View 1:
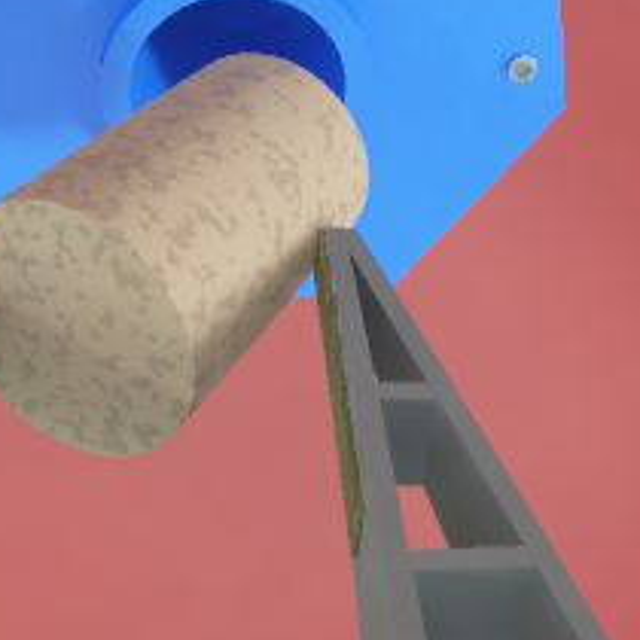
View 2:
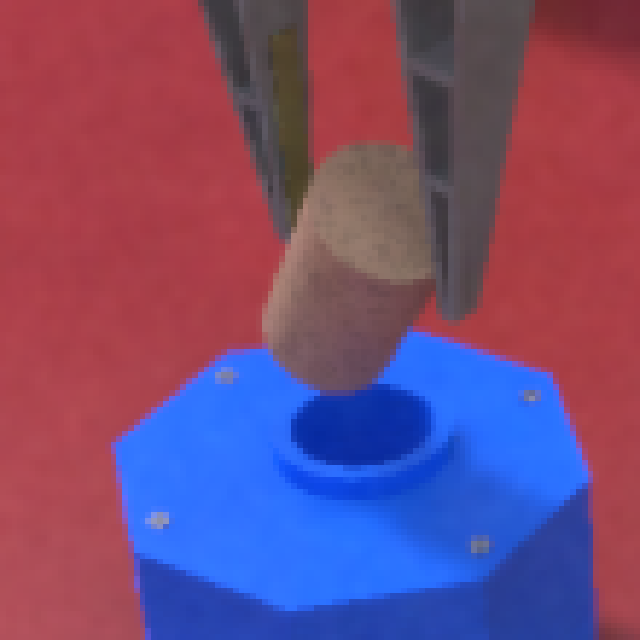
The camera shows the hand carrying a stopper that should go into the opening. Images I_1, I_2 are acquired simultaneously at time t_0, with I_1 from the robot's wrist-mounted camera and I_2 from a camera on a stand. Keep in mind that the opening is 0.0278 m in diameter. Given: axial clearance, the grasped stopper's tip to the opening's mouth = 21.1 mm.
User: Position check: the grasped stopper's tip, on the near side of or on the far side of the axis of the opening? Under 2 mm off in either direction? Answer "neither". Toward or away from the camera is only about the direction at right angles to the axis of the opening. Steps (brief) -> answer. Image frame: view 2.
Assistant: View 2: leading end at (328, 334), opening at (361, 424)
View 1: leading end at (269, 154), opening at (237, 90)
Let g be the gap along the axis, d the offset away from view 2's camera, and s the offset to the right in view 2
s ≈ -4.5 mm
In view 2 it looks 17.2 mm out along the axis: 0.83 g + 0.56 d = 17.2
In view 1 it looks 3.0 mm across the axis (right is positive): 0.68 d - 0.73 s = 3.0
Solving: g = 21.0 mm, d = -0.4 mm
=> neither
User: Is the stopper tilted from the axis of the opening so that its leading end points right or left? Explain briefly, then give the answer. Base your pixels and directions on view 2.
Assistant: Leading end at (328, 334)
30 mm back along its center line: (370, 246)
If it were straight, that would be at (313, 192)
The difference has a component of 51.5 px right
At about 5.6 px/mm, that's 51.5 / 5.6 = 9.2 mm
Its tail end leans asin(9.2 / 30) = 18° that way, so its leading end points left
=> Left
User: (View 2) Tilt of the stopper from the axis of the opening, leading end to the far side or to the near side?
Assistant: Far side
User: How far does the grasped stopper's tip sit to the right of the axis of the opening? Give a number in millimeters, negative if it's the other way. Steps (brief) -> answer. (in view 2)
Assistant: Leading end at (328, 334), opening at (361, 424)
Gap along the axis ≈ 21.1 mm
Pushed straight in, it lands at (338, 428)
Its miss has a component of 23.8 px left
Scale that way ≈ 5.25 px/mm
Offset = 23.8 / 5.25 = 4.5 mm
=> -4.5
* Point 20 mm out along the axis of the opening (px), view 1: (245, 176)
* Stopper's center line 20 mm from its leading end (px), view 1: (180, 232)
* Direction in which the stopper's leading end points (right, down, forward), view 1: [0.52, -0.43, 0.74]
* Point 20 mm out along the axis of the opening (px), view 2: (352, 335)
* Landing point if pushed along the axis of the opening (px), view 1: (259, 65)
